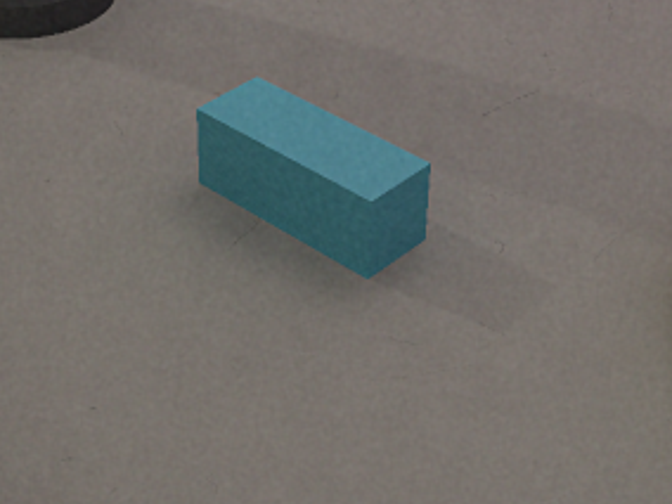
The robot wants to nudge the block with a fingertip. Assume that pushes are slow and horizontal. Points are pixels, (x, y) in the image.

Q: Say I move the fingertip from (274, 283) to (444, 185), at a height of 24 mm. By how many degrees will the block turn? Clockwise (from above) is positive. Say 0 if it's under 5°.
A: -43
